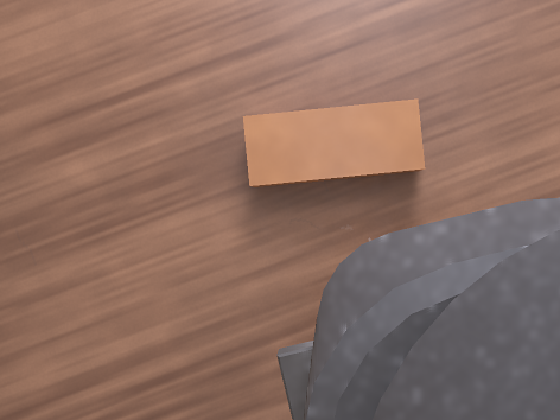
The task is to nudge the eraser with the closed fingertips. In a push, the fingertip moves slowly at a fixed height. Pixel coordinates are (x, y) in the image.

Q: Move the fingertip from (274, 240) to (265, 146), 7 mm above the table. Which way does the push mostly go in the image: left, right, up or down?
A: up

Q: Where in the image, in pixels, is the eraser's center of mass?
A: (333, 144)

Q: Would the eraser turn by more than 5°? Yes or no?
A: Yes
